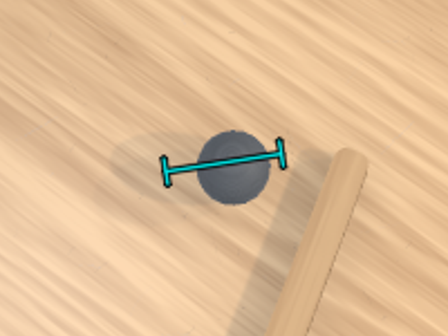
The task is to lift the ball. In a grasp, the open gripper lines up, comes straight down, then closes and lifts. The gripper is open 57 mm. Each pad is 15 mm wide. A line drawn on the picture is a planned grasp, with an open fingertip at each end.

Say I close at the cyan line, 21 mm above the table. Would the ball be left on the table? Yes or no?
No
